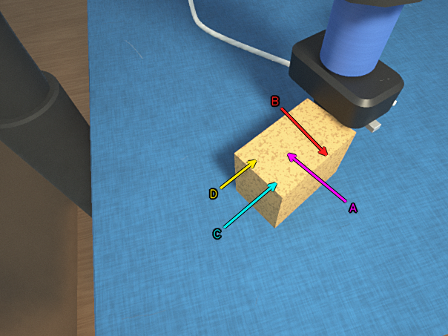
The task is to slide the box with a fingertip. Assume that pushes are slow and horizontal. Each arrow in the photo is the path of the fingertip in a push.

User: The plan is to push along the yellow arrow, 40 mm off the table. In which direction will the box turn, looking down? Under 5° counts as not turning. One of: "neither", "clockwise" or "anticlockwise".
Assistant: clockwise

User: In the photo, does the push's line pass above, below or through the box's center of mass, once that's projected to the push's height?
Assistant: Above it

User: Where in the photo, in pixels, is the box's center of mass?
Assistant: (290, 163)

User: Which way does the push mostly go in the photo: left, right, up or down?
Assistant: right

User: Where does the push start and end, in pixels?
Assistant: From (221, 187) to (254, 161)
